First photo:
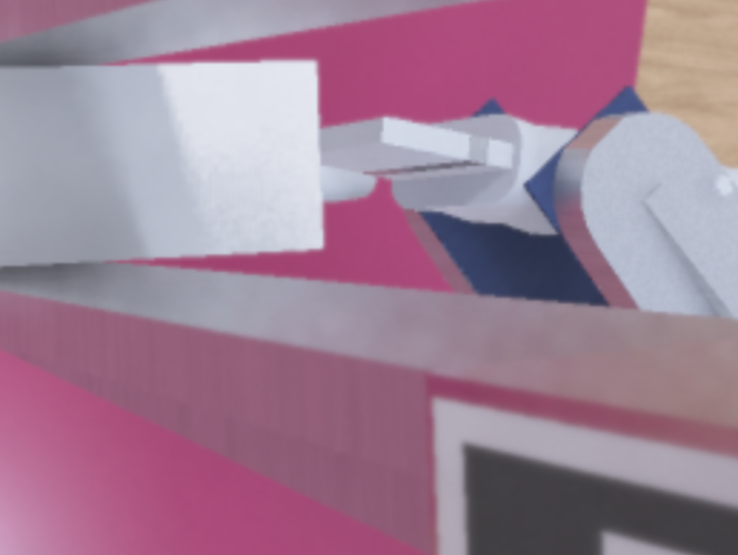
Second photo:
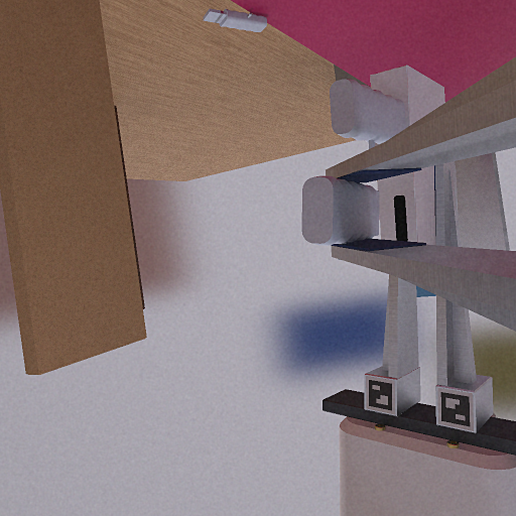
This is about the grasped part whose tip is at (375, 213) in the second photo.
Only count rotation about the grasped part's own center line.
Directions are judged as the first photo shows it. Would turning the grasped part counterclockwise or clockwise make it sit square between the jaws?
clockwise
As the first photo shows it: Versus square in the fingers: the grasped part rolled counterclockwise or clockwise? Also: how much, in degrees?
counterclockwise, 4.3°
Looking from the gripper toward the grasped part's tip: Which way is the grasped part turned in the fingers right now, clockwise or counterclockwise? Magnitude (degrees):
clockwise, 4.3°
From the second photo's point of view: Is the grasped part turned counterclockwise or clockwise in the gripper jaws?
clockwise
